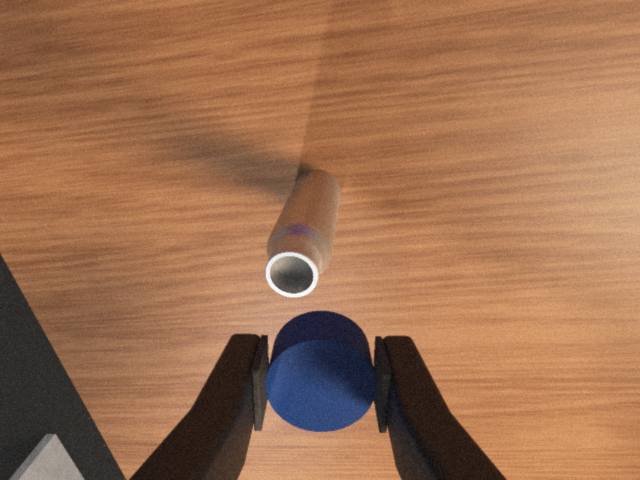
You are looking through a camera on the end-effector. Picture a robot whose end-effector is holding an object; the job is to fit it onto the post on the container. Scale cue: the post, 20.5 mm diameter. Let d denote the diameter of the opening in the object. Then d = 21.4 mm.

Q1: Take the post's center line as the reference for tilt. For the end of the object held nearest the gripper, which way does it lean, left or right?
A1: right
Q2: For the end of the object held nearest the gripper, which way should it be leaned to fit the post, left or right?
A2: left
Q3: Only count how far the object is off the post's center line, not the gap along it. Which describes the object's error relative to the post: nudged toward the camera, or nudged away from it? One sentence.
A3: It's nudged toward the camera.
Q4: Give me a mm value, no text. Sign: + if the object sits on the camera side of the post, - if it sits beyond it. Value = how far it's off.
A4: 6
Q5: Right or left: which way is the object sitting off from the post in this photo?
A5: right
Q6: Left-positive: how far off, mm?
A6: -14 mm
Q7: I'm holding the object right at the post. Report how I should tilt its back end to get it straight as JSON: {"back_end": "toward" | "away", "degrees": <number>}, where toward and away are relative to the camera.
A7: {"back_end": "away", "degrees": 9}
